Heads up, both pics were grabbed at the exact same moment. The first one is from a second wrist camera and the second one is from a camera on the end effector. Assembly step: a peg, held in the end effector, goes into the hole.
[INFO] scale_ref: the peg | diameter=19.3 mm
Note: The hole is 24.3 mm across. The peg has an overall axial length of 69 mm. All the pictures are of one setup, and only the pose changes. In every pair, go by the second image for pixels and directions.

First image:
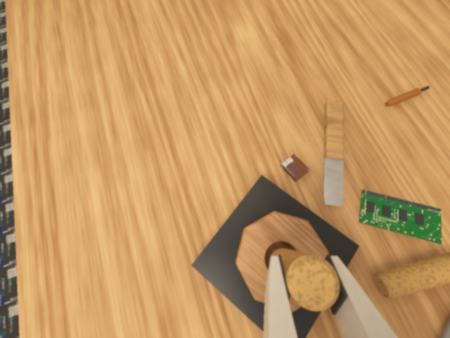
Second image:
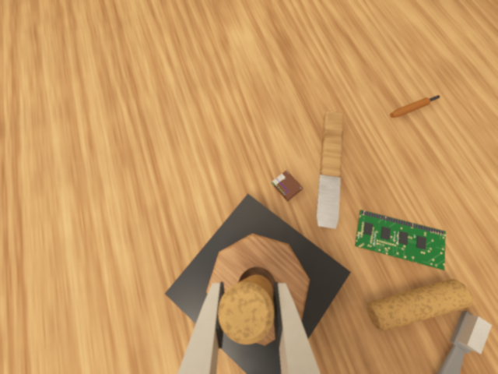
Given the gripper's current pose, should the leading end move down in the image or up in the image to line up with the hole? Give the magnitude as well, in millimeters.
2.1 mm up
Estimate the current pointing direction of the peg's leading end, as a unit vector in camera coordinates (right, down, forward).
[0.09, 0.31, 0.95]

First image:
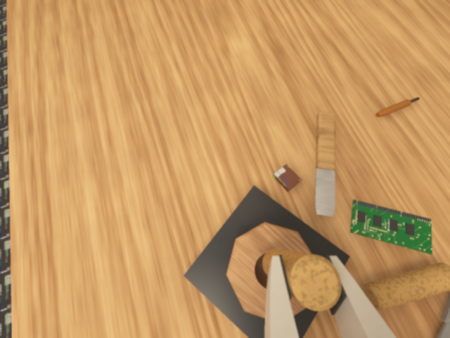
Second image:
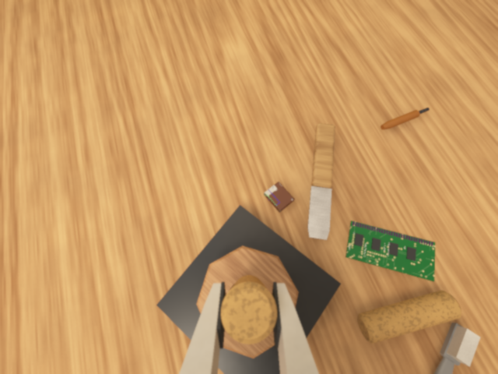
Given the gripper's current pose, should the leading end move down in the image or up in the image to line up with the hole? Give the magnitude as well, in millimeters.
5.2 mm down
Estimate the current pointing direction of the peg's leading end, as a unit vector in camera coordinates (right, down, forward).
[0.00, 0.31, 0.95]

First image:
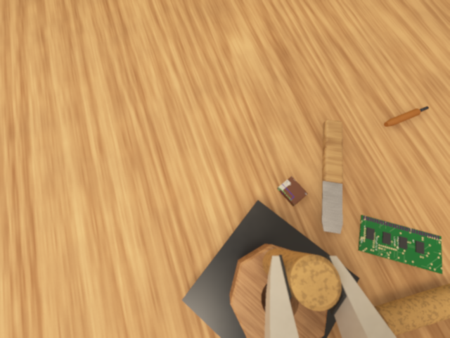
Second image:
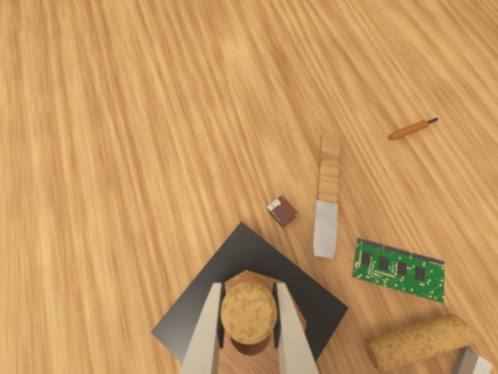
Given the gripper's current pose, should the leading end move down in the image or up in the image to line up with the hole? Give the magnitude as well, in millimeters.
21.2 mm down
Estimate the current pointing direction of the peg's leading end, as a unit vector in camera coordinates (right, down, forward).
[0.00, 0.31, 0.95]

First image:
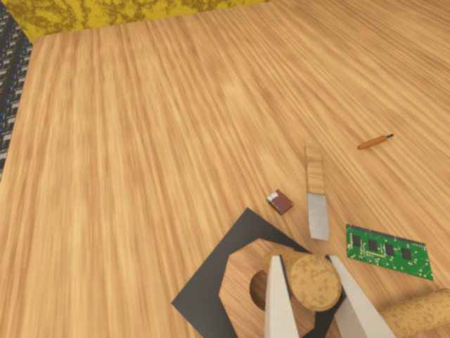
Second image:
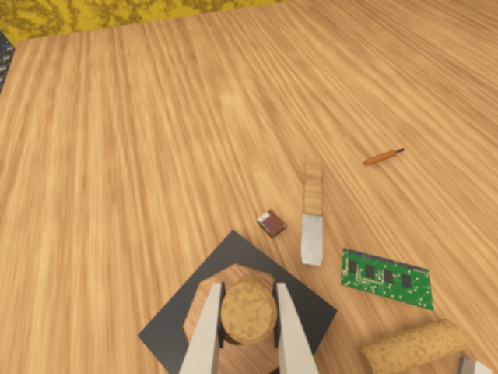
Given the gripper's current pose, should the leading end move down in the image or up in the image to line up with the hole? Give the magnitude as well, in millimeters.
15.1 mm down
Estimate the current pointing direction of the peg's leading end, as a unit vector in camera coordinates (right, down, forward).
[0.00, 0.31, 0.95]
